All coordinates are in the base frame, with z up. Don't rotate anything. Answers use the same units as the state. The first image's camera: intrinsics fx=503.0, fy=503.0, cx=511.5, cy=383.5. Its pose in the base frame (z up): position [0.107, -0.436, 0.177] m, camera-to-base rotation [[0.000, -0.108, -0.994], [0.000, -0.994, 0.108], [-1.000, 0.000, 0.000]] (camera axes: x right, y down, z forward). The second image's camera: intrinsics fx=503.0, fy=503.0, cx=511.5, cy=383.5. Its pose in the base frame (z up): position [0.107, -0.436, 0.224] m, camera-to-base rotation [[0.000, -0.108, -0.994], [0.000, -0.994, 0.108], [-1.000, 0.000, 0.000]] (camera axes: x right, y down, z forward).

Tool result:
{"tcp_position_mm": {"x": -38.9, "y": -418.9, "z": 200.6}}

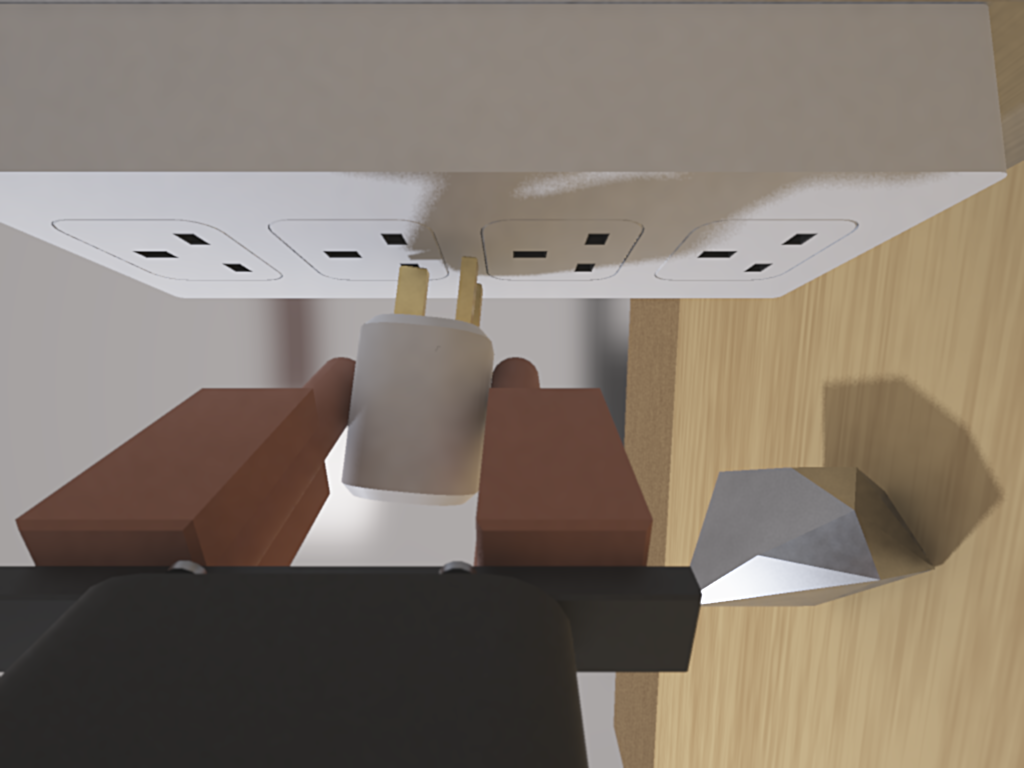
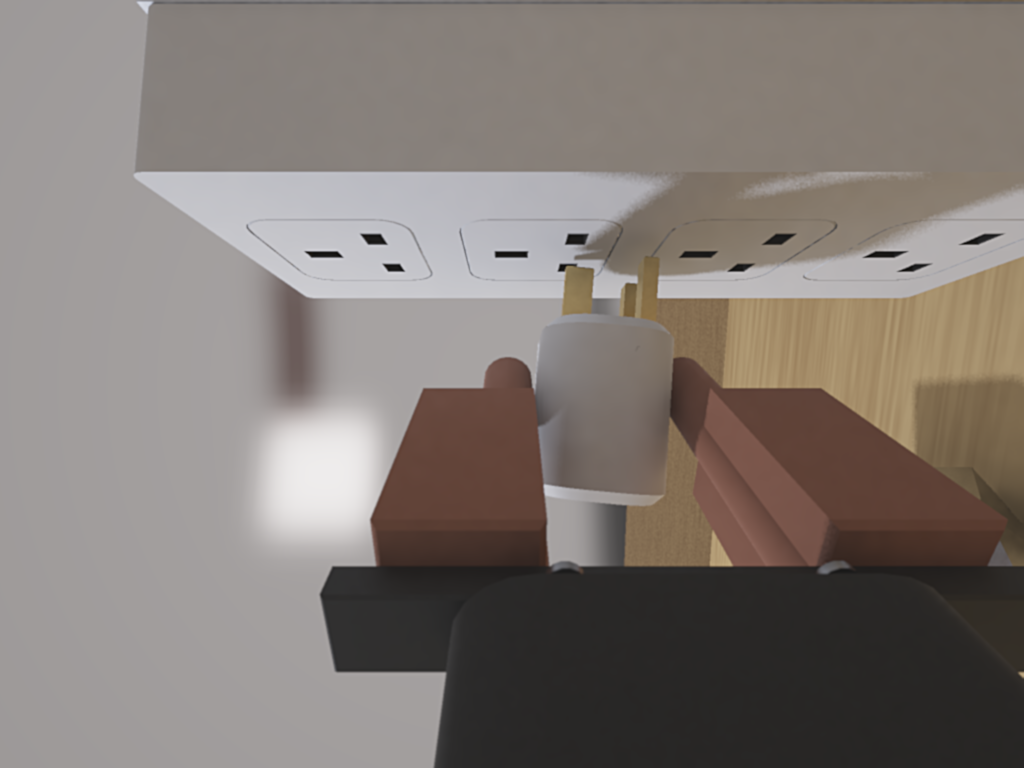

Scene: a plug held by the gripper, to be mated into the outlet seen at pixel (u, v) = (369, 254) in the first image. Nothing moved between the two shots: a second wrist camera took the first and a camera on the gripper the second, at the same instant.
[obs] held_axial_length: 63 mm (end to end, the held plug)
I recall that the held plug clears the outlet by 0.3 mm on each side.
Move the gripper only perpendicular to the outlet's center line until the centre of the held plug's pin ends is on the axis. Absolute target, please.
{"x": -35.6, "y": -418.9, "z": 220.2}
